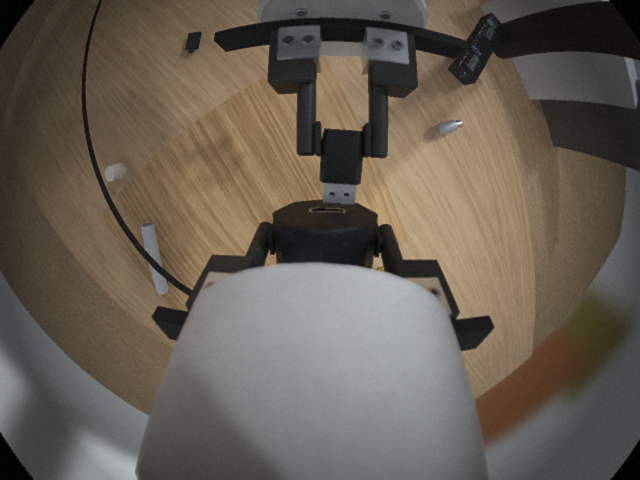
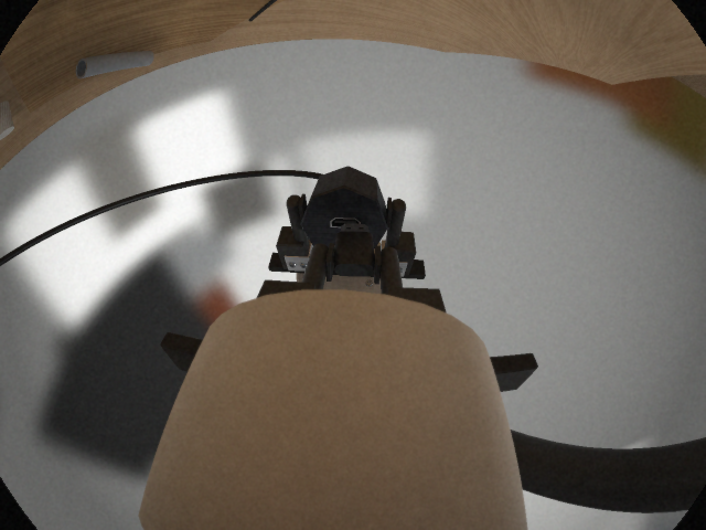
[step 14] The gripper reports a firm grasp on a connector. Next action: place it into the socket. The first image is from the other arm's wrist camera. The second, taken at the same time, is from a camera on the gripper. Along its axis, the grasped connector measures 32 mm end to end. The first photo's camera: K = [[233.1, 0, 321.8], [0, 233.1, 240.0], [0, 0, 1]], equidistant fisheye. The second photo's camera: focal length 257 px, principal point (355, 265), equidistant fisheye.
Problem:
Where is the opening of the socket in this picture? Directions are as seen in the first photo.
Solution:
(327, 209)
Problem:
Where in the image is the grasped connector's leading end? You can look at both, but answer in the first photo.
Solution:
(338, 202)
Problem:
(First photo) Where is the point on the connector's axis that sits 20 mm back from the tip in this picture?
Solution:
(341, 157)
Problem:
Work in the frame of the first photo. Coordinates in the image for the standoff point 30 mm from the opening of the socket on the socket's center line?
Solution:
(328, 142)
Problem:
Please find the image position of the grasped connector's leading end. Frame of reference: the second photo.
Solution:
(354, 227)
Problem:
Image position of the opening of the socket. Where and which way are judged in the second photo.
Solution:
(345, 222)
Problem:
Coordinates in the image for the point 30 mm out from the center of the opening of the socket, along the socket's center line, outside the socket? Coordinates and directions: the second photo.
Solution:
(340, 260)
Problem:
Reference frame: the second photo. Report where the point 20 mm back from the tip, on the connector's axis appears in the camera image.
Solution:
(354, 252)
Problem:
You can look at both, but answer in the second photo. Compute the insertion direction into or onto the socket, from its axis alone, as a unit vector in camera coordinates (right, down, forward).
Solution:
[0.04, -0.67, 0.74]
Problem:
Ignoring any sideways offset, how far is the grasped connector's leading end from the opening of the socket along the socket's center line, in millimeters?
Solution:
3.6 mm
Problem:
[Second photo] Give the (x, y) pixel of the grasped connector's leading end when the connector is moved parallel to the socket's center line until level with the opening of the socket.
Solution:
(355, 223)
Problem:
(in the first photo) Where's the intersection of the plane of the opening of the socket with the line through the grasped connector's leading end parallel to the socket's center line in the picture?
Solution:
(338, 210)
